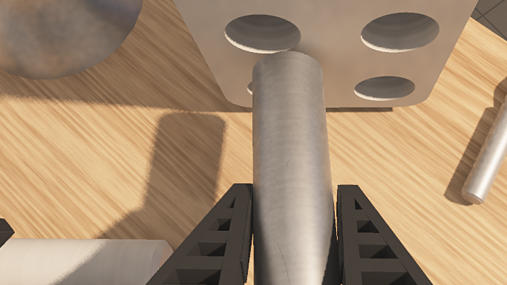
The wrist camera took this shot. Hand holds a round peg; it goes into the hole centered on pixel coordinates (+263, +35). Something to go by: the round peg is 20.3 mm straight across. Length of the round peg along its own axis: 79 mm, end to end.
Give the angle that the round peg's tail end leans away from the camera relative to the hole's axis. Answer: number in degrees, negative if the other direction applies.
-10
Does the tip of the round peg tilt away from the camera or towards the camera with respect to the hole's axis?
Away
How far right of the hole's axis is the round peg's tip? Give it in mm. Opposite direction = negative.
7.0
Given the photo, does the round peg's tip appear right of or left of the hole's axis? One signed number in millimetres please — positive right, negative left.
7.0
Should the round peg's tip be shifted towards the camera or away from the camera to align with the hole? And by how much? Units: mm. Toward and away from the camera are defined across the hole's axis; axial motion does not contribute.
Towards, 11.9 mm
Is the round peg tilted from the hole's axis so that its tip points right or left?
Left
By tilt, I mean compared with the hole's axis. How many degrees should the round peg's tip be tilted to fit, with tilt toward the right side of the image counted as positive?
3°
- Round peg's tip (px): [286, 68]
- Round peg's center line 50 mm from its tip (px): [295, 236]
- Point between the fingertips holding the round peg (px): [295, 195]
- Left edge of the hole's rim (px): [224, 33]
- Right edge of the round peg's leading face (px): [314, 68]
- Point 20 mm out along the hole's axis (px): [259, 104]
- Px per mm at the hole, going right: 3.7
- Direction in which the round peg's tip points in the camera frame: [-0.06, -0.89, 0.46]
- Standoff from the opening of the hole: 3.5 mm
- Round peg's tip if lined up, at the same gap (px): [262, 47]
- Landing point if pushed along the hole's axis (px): [287, 57]
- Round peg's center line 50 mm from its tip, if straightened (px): [281, 242]
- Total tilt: 11°
